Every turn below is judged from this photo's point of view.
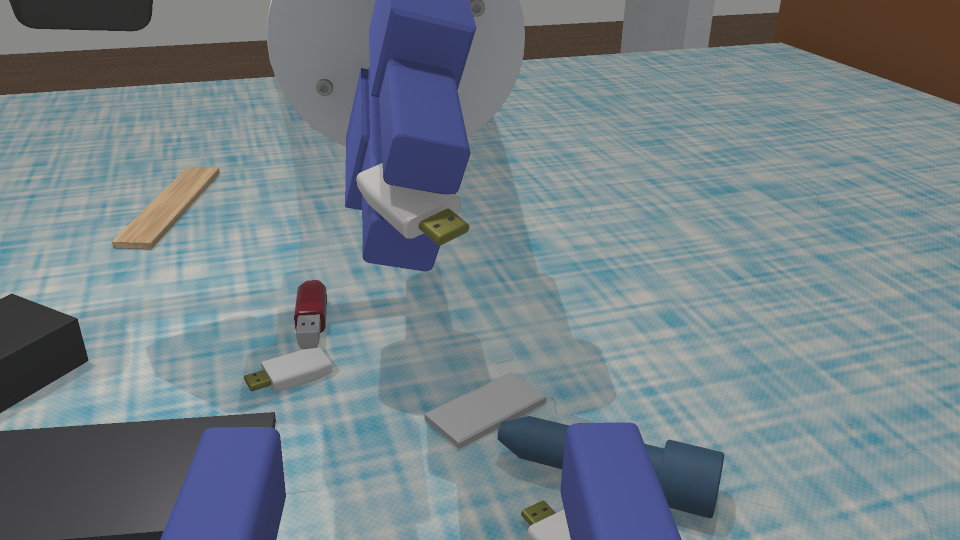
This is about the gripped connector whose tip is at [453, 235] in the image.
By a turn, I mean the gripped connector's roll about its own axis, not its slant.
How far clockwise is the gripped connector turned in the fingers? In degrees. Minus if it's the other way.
-17

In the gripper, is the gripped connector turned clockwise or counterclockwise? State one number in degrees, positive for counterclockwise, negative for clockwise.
17
